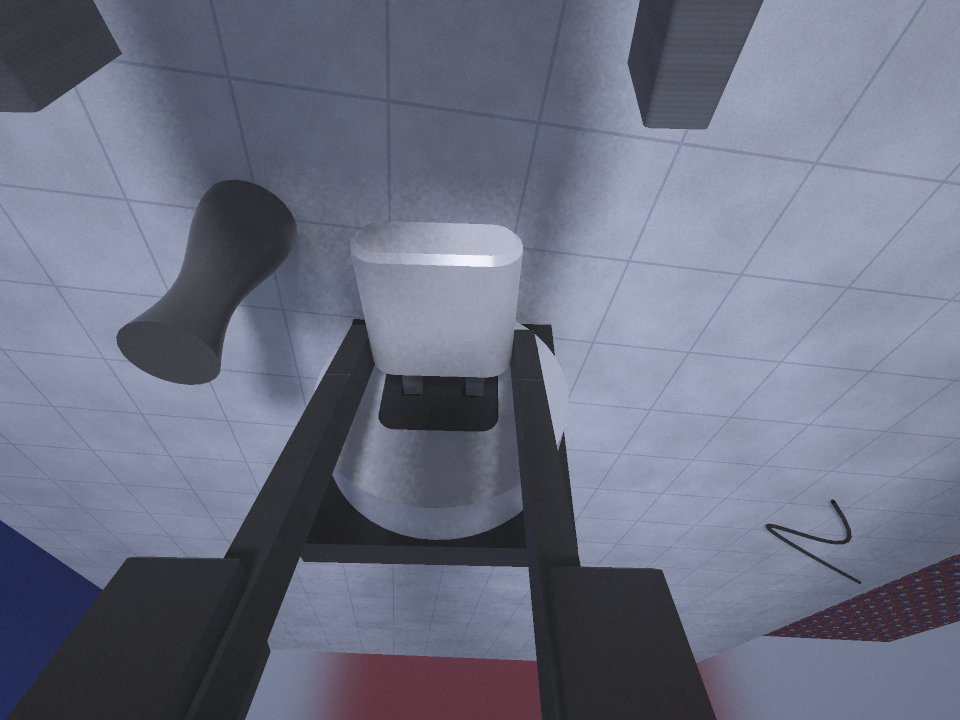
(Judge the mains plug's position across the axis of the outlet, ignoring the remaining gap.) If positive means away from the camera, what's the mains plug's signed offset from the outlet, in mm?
-2 mm
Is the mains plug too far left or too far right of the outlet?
right
